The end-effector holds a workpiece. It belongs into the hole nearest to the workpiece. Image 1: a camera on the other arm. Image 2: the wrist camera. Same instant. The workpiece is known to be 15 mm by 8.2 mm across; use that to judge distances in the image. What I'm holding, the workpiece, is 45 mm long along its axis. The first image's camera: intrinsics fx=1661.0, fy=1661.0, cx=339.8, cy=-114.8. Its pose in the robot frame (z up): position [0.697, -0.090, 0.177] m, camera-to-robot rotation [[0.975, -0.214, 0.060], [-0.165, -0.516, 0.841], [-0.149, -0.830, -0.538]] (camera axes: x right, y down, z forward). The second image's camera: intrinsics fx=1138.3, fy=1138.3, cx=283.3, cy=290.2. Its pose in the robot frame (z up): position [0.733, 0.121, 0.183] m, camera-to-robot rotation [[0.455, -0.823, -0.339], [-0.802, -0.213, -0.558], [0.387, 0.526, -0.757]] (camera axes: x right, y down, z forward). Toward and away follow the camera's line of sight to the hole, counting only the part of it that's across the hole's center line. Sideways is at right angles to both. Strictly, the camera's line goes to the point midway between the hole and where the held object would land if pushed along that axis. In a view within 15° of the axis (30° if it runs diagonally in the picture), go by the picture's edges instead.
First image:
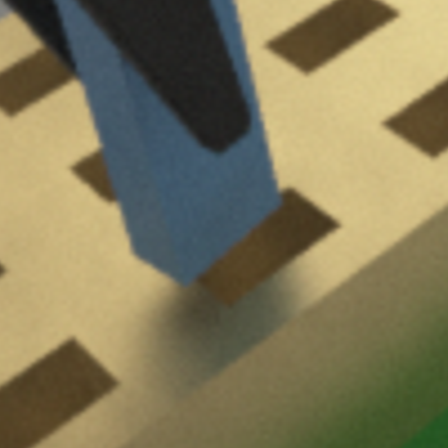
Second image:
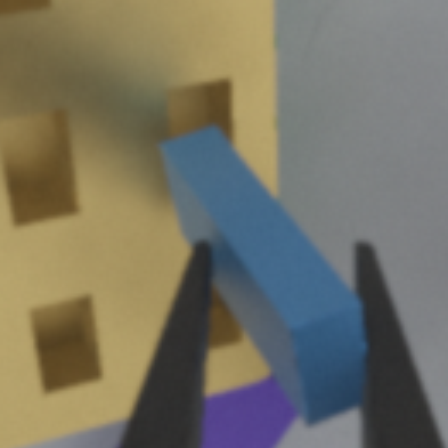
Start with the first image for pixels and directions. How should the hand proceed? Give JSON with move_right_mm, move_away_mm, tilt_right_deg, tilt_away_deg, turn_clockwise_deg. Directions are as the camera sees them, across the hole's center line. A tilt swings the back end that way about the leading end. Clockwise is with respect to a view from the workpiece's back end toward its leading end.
{"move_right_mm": 5.1, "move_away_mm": -0.1, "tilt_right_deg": 0, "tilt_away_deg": 0, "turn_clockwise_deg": 8}

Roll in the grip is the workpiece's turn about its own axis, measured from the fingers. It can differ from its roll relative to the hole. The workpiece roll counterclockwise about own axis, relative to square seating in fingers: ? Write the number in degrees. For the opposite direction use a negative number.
9

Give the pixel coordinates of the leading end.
(208, 230)

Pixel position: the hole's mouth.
(260, 244)

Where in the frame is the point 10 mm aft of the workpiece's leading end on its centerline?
(190, 162)

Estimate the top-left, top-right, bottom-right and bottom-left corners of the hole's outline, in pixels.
(177, 263), (290, 185), (342, 224), (227, 307)

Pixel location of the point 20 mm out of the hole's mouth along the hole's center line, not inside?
(226, 107)

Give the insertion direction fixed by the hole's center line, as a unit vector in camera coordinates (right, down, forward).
[0.15, 0.83, 0.54]

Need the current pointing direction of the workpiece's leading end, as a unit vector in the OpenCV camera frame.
[0.15, 0.83, 0.54]

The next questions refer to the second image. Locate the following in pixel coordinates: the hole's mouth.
(202, 136)

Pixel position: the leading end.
(197, 180)

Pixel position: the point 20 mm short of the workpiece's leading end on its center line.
(249, 251)

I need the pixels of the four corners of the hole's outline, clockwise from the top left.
(166, 89), (231, 77), (236, 179), (174, 192)

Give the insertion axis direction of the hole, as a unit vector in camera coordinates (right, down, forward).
[-0.39, -0.53, 0.76]

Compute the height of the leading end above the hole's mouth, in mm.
4.0

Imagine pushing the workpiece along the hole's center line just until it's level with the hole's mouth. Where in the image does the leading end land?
(188, 167)

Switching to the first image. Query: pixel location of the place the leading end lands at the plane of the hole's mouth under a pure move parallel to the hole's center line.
(215, 255)
